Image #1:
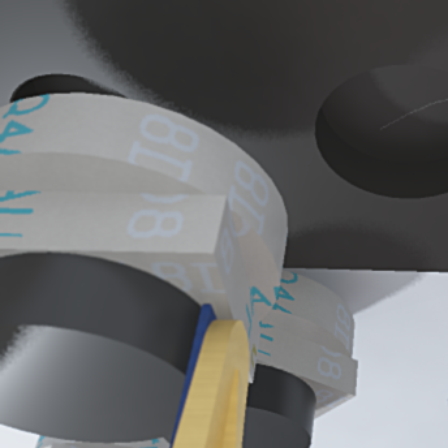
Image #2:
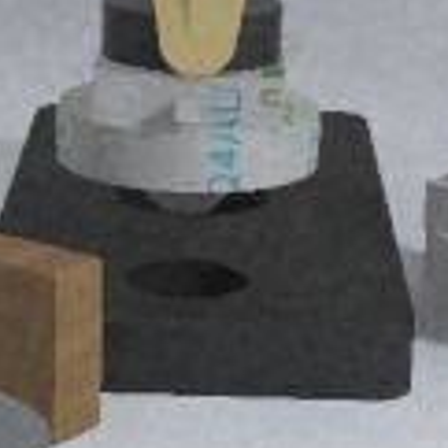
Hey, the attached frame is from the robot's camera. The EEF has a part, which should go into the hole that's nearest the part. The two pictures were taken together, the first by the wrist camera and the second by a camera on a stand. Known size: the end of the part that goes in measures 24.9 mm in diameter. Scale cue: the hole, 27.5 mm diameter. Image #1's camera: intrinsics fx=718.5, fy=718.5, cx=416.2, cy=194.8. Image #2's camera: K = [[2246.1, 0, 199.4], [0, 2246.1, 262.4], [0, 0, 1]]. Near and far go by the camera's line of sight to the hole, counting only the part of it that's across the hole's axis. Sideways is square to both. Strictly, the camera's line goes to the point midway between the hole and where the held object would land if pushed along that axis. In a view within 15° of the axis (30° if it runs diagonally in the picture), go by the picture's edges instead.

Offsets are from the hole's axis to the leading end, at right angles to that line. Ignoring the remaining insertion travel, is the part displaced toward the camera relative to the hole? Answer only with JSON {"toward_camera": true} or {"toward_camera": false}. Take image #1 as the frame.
{"toward_camera": true}
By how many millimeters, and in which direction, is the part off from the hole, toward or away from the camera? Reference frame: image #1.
8.5 mm toward the camera
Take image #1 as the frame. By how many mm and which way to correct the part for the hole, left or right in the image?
13.5 mm left
